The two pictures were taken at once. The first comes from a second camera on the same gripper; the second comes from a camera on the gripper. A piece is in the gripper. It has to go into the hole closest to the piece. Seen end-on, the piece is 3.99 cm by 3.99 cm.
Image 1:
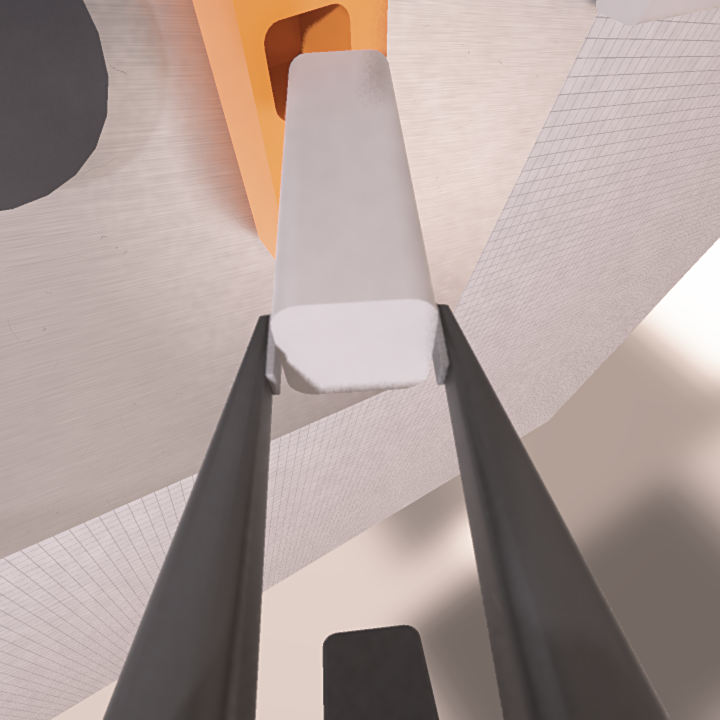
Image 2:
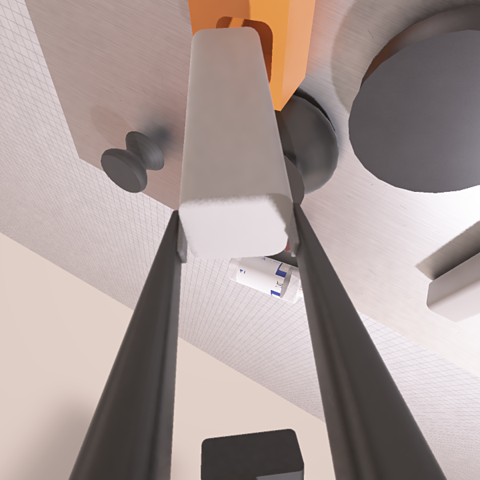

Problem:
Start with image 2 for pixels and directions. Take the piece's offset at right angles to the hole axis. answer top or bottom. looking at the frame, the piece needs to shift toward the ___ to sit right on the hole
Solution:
bottom

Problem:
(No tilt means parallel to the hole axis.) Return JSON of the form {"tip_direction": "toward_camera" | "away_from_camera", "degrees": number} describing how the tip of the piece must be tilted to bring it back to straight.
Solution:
{"tip_direction": "toward_camera", "degrees": 21}

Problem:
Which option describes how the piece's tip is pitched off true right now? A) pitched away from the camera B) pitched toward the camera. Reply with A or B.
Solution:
A

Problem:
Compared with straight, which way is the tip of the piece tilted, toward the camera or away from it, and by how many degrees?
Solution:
Away from the camera, 21°

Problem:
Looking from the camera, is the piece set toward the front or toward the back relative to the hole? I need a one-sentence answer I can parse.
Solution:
It is set toward the front.

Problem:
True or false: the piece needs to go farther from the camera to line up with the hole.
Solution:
True

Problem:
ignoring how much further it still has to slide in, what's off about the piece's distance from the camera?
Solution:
it's too close

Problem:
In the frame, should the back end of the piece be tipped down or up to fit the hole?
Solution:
up
